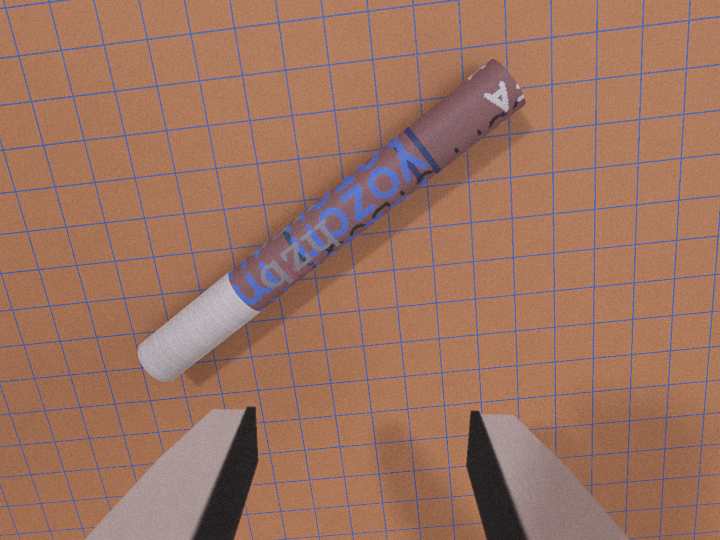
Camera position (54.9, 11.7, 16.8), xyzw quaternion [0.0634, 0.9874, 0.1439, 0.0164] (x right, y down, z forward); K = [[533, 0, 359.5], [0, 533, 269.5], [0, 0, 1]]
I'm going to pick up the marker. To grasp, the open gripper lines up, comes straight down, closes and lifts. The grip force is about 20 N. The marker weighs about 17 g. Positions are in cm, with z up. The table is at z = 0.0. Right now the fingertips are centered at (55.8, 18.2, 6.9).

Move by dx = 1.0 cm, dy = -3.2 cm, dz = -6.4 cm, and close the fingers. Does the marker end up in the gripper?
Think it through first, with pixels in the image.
Open fingertips: (246, 231) and (390, 234)
Their height above the table: 0.6 cm
Way in: clear.
The fingers overlap it by 1.0 cm from their tips.
Width at the pads: 4.0 cm
Once gripped, the pads press on it head-on.
Weight: about 17 g
Center of mass: (317, 233), 0.1 cm horizontally from the middle of where it's gripped
The pads can hold that.
Answer: Yes

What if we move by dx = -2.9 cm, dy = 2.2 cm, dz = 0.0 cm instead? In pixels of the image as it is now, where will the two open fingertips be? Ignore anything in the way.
(401, 506) and (603, 511)

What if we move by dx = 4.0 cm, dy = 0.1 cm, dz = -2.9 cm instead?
(135, 388) and (300, 391)

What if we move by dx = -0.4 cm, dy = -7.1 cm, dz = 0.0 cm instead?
(206, 82) and (462, 85)
